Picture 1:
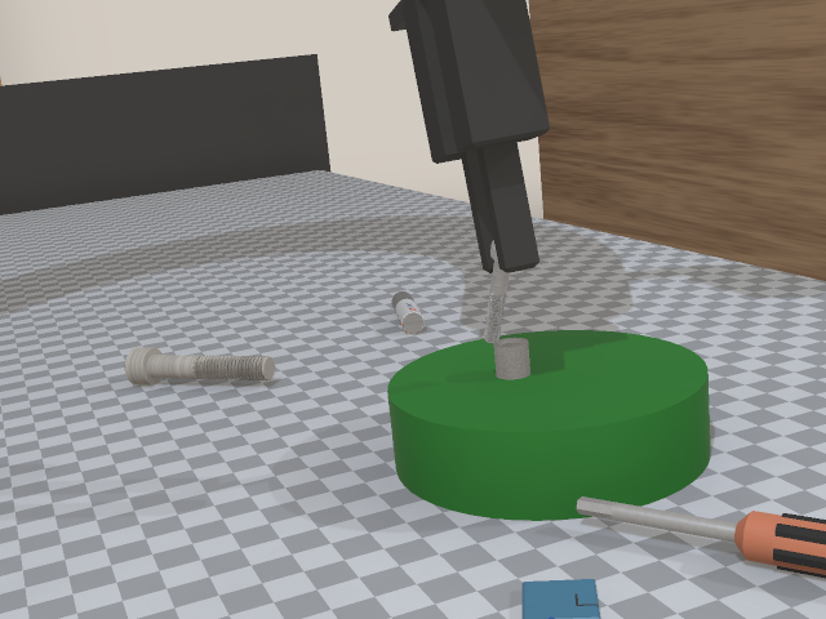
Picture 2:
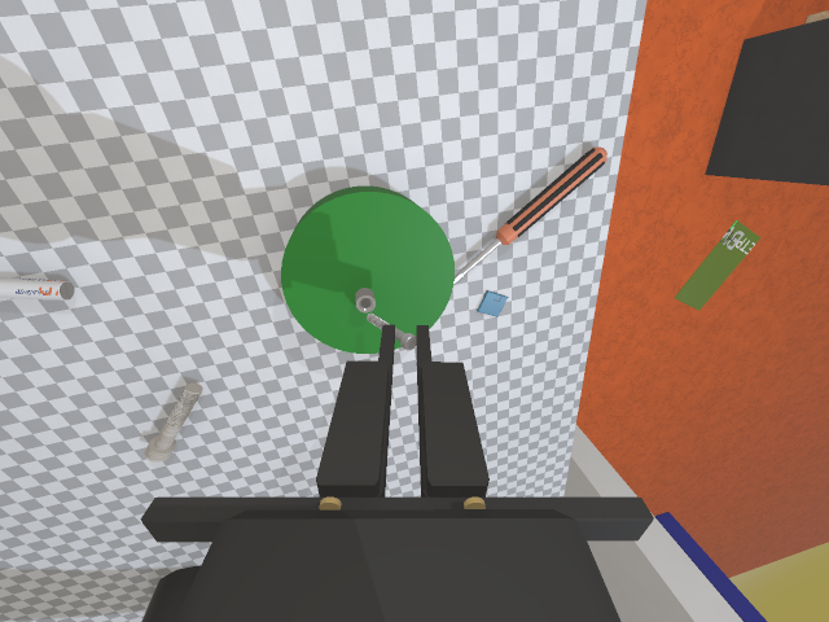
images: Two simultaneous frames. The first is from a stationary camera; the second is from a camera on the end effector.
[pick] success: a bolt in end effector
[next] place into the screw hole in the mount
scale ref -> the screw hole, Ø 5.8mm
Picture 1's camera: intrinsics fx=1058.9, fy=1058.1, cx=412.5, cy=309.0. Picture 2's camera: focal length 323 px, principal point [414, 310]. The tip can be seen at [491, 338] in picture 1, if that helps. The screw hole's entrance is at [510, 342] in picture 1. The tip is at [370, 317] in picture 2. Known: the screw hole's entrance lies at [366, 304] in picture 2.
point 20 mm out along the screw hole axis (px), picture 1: [505, 279]
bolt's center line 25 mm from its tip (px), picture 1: [500, 274]
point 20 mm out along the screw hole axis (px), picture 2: [369, 321]
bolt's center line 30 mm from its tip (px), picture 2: [404, 338]
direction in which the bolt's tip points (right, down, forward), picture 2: [-0.64, -0.33, 0.69]
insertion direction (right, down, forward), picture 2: [-0.21, -0.45, 0.87]
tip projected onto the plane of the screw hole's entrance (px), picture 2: [369, 314]
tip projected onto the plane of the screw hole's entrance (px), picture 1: [492, 347]
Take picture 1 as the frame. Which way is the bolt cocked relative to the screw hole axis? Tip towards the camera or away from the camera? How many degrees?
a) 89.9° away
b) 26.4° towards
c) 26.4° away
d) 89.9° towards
c
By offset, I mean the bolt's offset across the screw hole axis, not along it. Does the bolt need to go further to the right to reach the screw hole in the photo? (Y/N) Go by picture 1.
Y
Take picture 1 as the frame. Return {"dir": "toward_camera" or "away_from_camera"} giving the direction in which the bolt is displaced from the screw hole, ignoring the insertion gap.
{"dir": "toward_camera"}
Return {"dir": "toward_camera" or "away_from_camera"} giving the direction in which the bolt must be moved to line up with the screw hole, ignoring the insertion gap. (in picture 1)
{"dir": "away_from_camera"}
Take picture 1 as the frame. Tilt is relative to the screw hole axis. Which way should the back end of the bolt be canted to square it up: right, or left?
It should be canted left.
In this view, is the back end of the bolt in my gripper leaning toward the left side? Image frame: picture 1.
No
